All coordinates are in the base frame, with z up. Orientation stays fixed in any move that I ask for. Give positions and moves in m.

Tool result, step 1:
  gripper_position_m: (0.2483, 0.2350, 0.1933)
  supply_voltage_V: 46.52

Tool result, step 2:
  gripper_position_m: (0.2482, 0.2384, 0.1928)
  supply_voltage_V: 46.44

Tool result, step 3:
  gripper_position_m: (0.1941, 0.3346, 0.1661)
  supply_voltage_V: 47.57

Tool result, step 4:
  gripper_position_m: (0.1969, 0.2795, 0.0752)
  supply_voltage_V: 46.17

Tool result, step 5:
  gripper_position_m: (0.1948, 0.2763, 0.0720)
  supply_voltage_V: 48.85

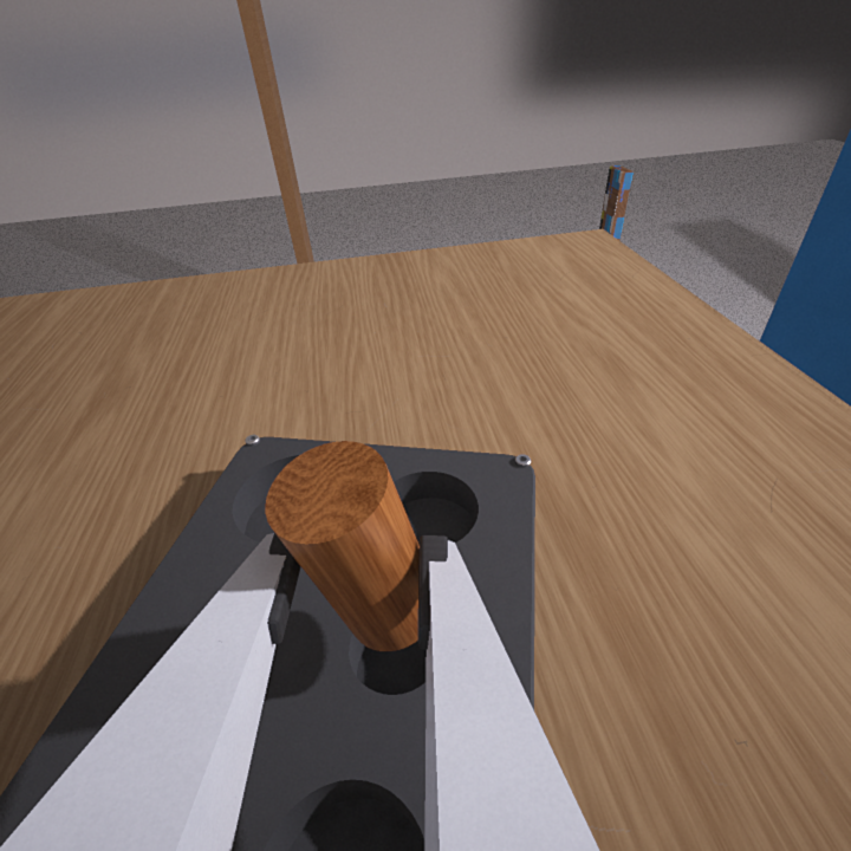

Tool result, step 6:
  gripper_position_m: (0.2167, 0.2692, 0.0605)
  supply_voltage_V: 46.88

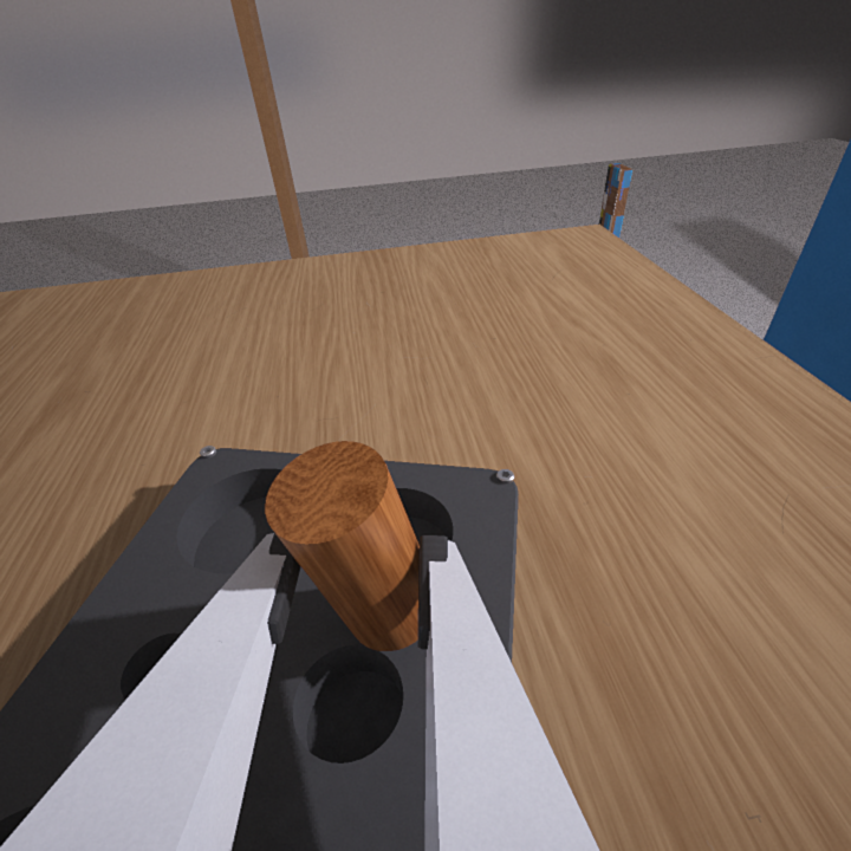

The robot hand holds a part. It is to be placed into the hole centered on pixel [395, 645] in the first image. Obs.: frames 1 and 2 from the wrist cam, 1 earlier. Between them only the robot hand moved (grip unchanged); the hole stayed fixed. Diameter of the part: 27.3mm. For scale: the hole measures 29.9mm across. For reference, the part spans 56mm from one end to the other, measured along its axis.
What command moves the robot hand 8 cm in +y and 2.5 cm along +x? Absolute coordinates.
(0.2417, 0.3492, 0.0605)
